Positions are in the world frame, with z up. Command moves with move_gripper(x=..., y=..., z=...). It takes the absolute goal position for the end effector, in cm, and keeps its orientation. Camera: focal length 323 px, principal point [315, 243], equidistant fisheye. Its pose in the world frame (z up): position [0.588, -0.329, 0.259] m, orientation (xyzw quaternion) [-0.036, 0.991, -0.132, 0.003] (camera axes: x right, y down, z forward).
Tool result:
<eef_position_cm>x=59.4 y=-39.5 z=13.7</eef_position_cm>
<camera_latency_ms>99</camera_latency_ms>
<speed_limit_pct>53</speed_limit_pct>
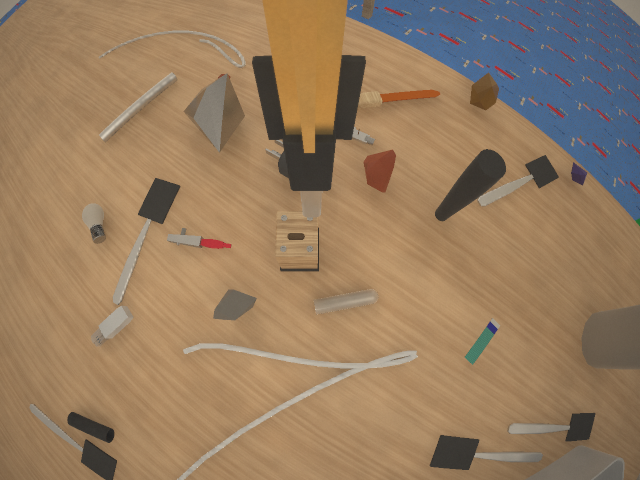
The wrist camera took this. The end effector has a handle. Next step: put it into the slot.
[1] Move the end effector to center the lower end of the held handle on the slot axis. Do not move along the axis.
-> move_gripper(x=60.5, y=-38.9, z=13.7)
